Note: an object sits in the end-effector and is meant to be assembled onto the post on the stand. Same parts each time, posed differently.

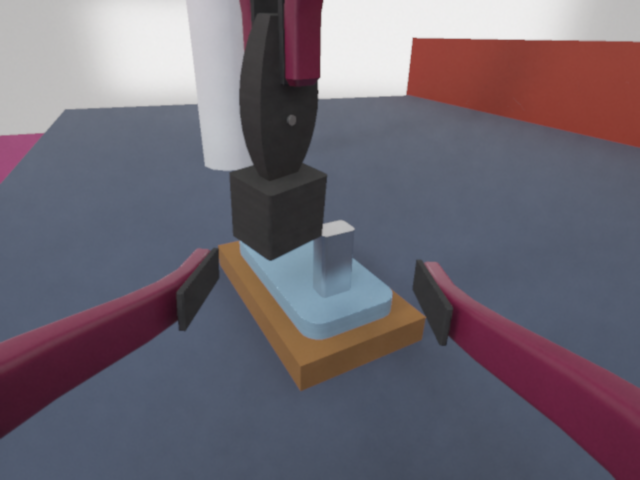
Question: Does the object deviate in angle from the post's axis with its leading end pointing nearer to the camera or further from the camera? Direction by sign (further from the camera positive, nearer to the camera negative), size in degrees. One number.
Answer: 6
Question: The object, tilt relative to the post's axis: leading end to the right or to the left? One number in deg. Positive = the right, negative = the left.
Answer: -3
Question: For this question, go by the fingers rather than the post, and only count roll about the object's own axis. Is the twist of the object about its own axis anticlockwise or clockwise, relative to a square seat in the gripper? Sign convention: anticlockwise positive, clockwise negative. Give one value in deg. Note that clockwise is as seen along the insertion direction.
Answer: 0
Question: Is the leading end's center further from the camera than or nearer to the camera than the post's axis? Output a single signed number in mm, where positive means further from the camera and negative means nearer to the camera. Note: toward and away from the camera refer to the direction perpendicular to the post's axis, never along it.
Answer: -12.7

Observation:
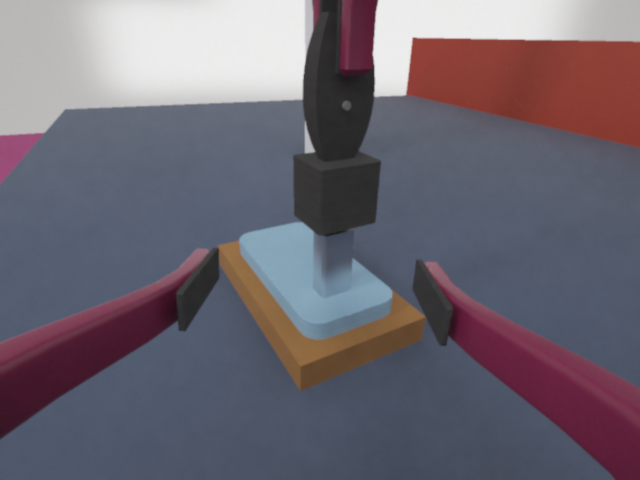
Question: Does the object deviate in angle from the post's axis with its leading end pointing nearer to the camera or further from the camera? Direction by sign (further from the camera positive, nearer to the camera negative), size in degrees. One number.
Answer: 0
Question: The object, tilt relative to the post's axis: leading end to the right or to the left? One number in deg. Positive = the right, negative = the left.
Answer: 0
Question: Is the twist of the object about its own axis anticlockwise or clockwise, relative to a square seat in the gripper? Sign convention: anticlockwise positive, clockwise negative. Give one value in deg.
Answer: 0
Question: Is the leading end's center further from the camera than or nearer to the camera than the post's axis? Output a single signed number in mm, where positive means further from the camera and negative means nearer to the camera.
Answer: 0.0

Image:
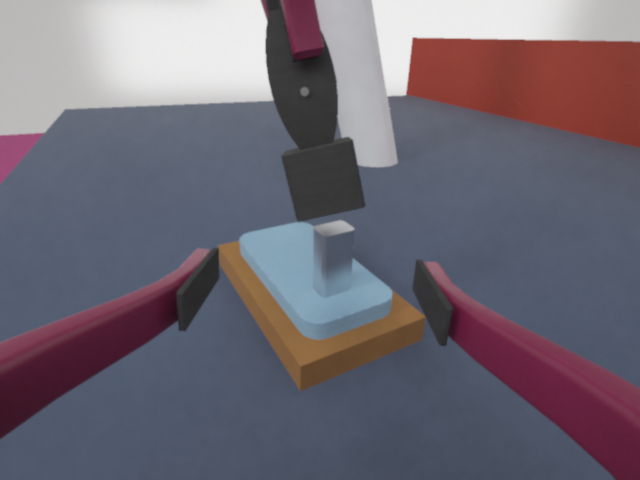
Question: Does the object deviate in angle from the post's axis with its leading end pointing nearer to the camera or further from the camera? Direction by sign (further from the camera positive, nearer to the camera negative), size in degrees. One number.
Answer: -9
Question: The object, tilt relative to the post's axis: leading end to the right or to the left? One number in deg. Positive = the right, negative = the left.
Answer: 14
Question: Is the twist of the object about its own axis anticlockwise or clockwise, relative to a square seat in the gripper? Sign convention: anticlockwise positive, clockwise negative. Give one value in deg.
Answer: -20
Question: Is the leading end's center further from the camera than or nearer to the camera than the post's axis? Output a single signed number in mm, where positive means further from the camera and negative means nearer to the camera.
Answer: 0.8

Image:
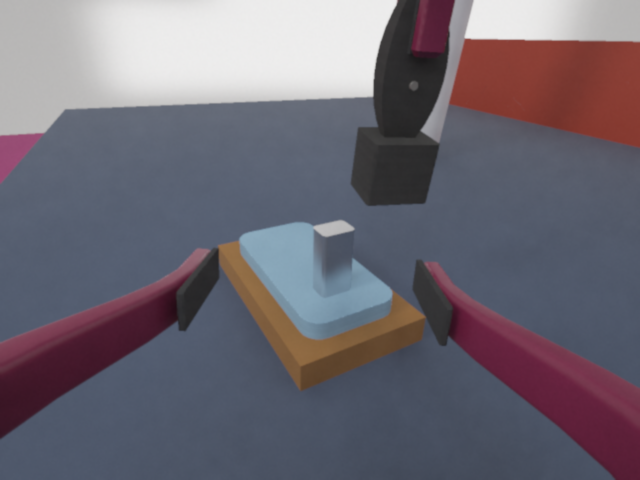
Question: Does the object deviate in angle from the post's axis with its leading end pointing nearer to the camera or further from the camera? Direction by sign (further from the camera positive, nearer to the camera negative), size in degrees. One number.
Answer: 4
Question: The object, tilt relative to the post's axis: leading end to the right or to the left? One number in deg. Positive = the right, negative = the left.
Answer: -4
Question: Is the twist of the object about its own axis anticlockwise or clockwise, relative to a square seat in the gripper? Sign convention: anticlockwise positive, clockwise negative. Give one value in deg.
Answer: 0
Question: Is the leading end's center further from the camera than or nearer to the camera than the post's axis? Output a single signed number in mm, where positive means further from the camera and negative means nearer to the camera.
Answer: 15.3

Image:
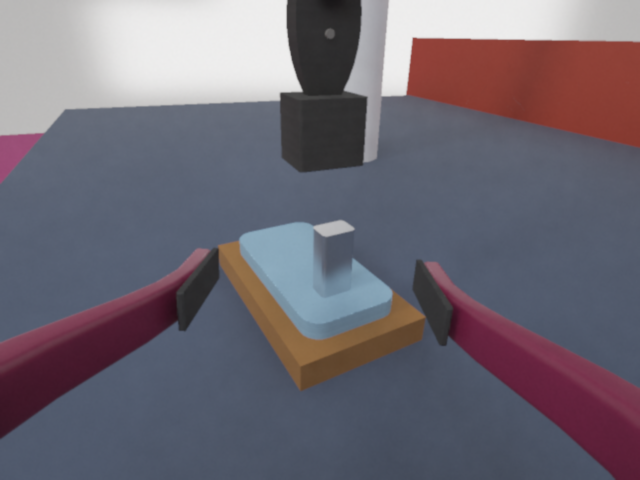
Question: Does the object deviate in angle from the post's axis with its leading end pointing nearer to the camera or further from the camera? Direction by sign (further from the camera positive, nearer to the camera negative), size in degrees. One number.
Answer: 0
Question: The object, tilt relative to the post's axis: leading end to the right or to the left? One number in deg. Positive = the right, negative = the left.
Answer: 0
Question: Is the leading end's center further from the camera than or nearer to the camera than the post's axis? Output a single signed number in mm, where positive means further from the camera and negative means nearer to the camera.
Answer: 6.0

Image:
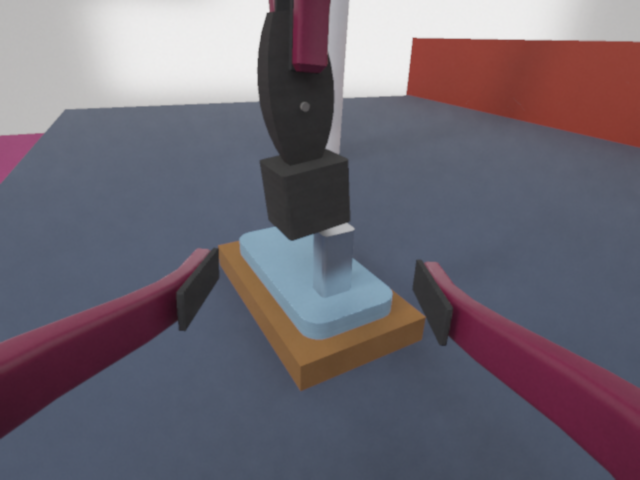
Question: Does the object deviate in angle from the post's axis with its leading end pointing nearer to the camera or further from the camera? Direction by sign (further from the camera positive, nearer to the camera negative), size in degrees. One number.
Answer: 3
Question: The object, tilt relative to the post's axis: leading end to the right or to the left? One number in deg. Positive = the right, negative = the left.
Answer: 5
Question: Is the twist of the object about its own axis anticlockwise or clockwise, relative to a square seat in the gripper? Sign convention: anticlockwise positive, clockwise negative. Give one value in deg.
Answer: -1
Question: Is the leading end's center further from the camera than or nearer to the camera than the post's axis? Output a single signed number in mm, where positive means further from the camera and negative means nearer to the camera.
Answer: -3.2

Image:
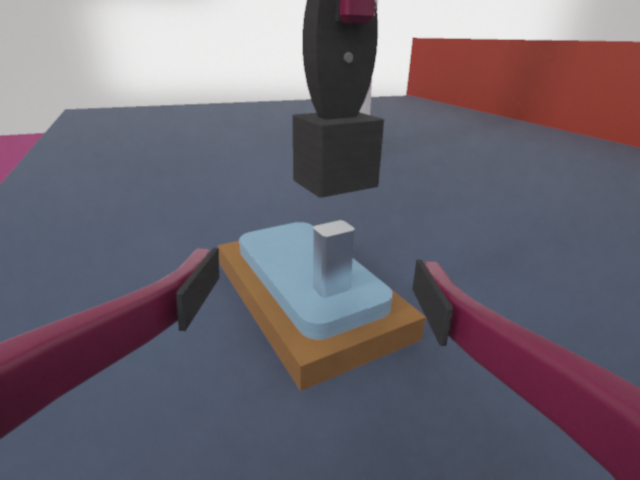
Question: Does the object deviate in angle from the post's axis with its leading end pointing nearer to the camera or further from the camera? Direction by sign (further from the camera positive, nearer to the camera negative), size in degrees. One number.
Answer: 0
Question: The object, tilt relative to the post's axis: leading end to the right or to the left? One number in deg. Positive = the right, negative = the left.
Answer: 0
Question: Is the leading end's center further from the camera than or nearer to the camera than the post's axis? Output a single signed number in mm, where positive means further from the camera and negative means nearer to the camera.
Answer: 0.1

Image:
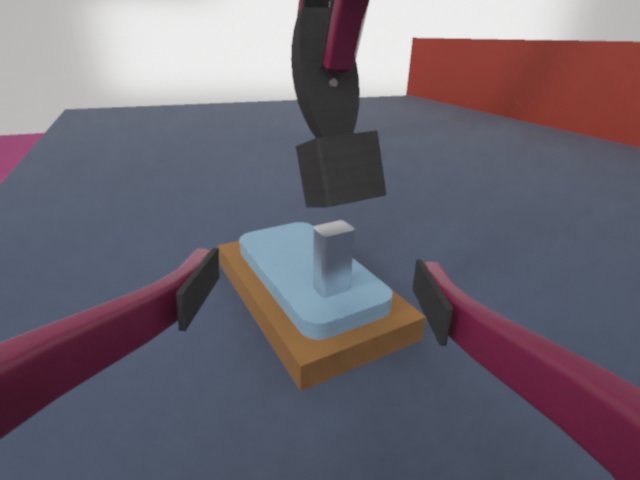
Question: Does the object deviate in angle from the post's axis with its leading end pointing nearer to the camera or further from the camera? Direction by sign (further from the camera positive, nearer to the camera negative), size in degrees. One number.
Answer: -18
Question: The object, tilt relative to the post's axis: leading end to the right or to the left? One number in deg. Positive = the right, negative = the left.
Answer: 12
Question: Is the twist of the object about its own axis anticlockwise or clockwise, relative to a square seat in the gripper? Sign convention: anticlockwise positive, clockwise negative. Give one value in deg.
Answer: 1
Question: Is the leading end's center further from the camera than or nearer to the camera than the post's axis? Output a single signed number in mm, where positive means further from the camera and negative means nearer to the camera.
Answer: 2.7
